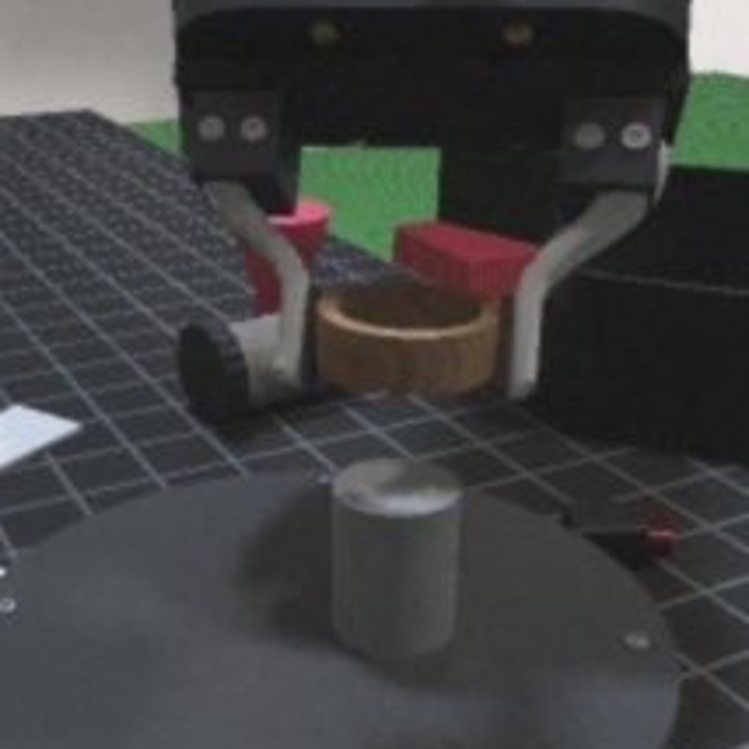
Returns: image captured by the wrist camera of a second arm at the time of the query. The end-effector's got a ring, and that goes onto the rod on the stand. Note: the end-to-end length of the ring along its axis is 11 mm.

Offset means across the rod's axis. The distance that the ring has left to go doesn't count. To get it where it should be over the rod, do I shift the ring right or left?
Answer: left
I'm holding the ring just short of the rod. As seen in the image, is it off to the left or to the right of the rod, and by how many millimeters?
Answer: To the right, 1.0 mm
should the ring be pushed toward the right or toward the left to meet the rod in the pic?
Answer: toward the left
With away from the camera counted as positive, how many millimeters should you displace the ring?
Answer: -8.7 mm
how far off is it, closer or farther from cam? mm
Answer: farther, 8.7 mm
